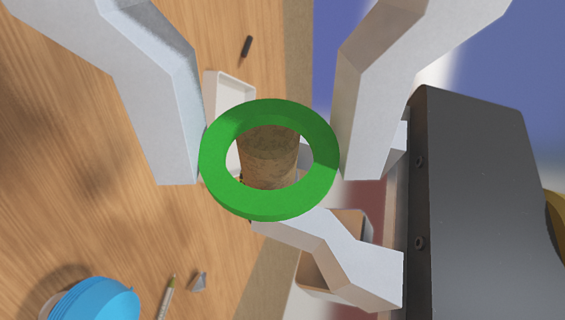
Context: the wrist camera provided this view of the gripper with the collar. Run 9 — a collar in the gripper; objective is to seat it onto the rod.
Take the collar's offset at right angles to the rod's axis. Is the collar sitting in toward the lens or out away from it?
in
